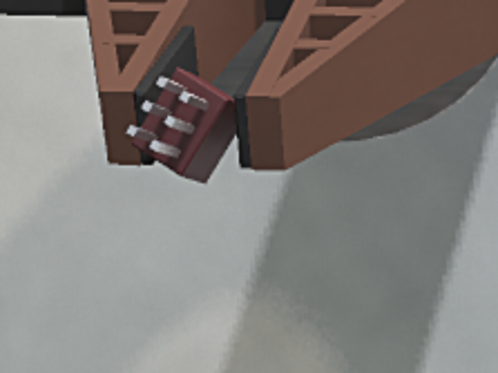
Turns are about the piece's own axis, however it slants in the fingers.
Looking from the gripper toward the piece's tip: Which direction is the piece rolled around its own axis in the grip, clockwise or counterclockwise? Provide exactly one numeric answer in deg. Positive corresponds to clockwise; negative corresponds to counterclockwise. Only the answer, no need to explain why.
-30
